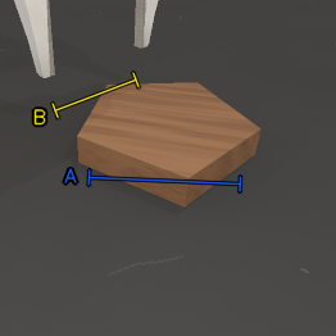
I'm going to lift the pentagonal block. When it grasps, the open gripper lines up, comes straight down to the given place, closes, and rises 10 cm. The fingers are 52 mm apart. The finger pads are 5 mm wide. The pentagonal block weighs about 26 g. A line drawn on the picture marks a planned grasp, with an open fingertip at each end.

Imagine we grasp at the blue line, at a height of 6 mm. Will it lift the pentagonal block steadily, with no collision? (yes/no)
no
